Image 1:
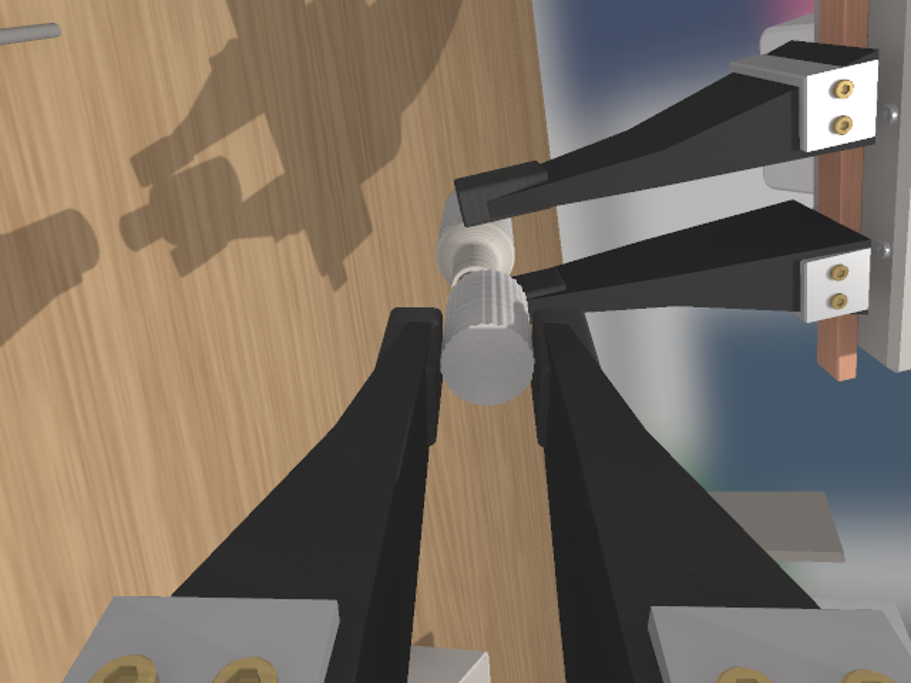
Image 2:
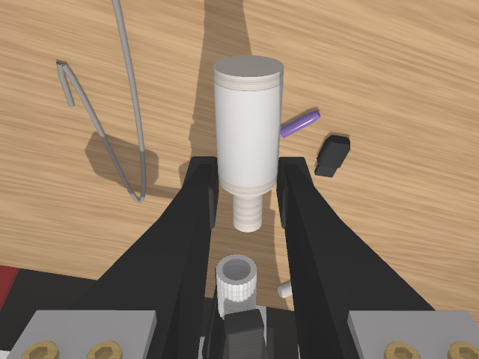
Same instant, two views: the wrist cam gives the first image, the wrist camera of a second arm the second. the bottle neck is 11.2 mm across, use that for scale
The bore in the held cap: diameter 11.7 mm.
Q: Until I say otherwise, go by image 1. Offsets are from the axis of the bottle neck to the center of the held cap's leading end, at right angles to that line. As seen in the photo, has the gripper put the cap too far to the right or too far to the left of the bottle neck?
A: It has put it too far to the right.
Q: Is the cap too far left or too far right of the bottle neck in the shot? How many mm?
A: Right, 2.9 mm
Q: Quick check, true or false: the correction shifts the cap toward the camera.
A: False
